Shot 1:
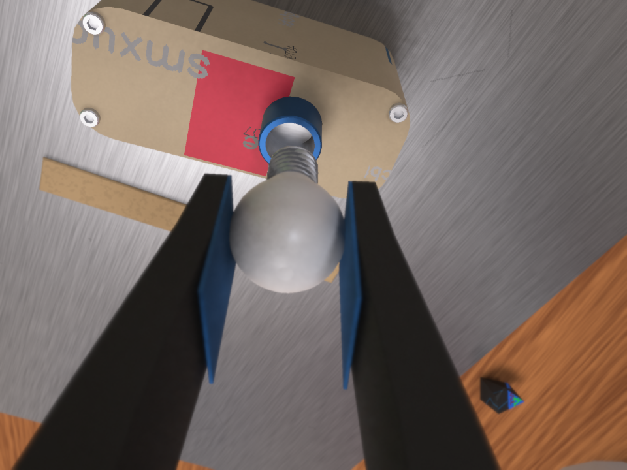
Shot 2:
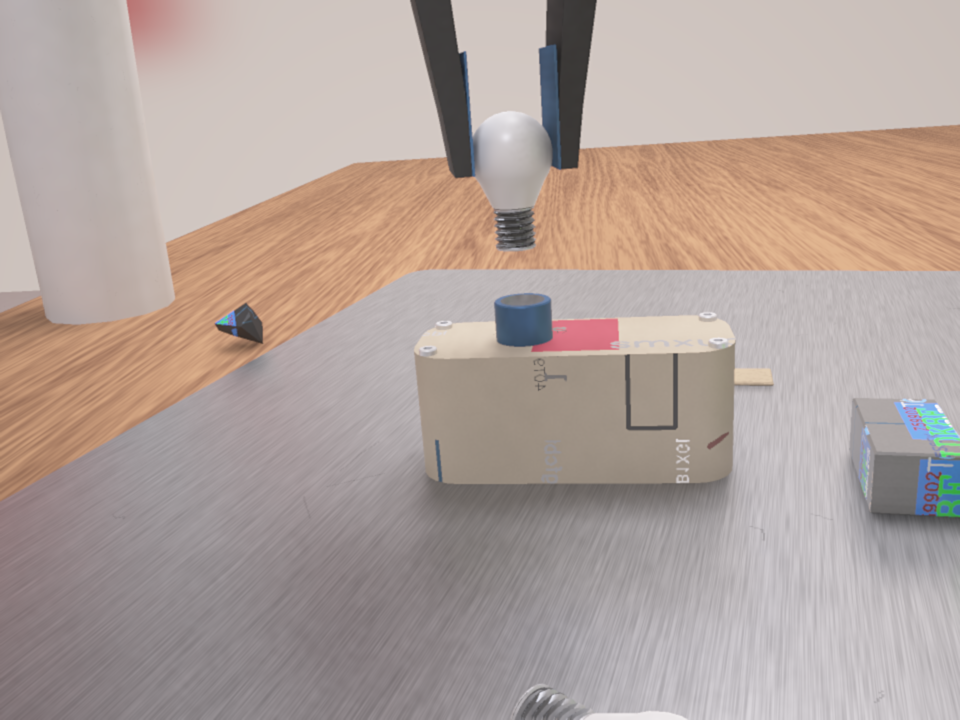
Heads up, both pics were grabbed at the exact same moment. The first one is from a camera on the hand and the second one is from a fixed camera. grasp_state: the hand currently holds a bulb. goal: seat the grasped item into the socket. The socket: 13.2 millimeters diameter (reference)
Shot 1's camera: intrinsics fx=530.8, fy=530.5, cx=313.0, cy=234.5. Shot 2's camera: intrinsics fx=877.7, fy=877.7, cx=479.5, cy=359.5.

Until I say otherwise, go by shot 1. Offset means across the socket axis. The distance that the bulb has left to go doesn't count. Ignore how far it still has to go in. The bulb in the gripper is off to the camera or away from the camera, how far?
To the camera, 4 mm.

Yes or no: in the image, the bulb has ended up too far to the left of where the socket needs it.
No
